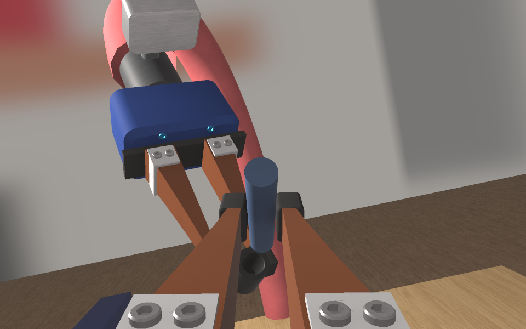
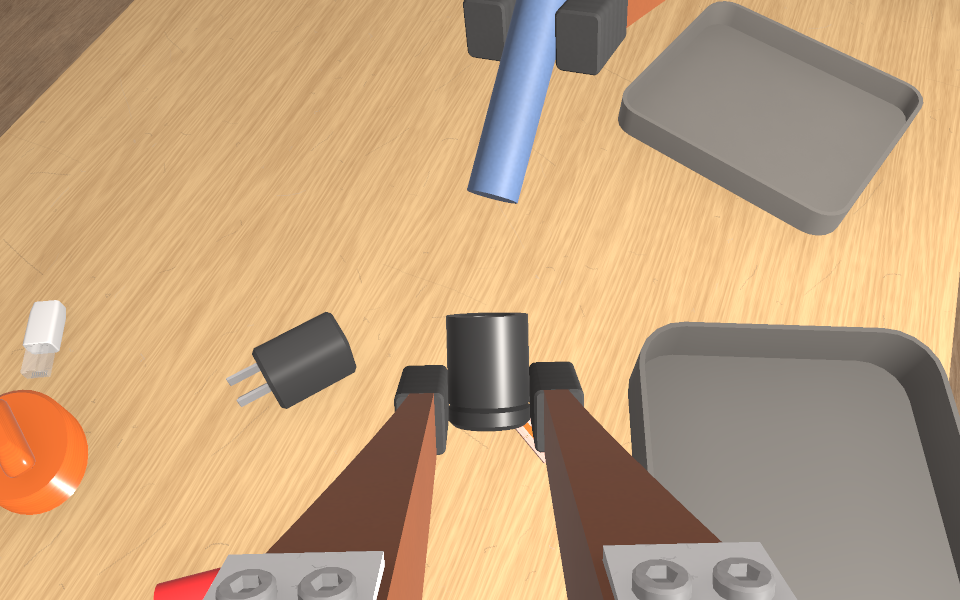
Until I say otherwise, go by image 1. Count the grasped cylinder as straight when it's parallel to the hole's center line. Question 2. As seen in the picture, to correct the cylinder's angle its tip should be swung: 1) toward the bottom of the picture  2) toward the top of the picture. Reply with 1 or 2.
1

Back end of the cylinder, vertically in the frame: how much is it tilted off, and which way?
5.9°, down

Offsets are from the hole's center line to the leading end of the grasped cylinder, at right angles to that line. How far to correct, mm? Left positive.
-2.1 mm

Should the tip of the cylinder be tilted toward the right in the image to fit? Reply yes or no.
no
